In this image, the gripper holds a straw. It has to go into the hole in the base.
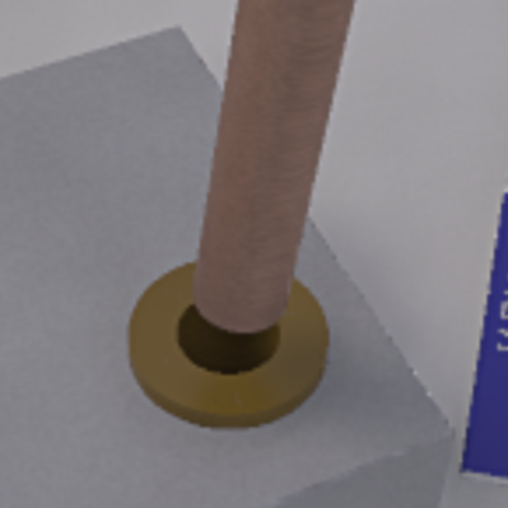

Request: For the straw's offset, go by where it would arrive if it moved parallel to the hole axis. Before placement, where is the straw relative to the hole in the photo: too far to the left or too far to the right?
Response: It's too far to the right.

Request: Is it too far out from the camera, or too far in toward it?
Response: Too far in toward the camera, 2 mm.

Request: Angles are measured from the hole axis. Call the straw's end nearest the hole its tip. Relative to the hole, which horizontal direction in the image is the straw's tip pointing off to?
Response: Left

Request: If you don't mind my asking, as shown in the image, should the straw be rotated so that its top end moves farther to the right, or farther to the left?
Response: Its top end should move 5° farther to the left.

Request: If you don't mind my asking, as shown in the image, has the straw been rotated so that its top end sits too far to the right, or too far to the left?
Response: Its top end sits 5° too far to the right.
